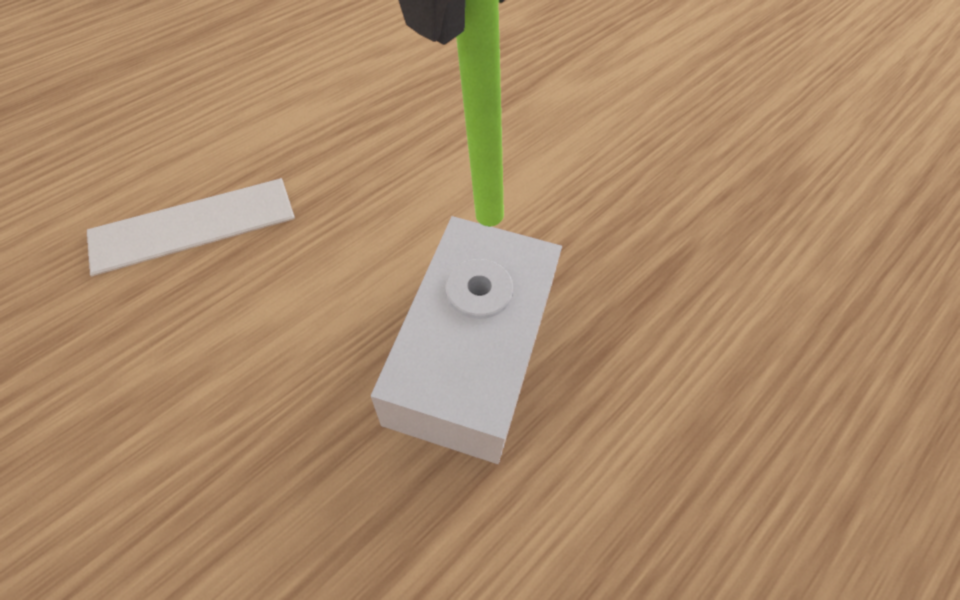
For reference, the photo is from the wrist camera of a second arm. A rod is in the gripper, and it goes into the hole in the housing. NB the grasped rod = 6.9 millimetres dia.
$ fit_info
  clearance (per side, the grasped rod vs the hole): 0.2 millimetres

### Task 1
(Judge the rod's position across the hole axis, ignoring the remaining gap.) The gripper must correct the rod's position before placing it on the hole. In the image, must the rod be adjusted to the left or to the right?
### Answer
To the left
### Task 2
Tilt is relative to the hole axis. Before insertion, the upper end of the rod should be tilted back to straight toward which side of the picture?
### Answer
Right
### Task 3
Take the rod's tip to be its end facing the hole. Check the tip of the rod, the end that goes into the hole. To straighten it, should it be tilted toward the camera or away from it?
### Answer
Toward the camera
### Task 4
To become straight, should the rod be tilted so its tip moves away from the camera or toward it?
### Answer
It should be tilted so its tip moves toward the camera.
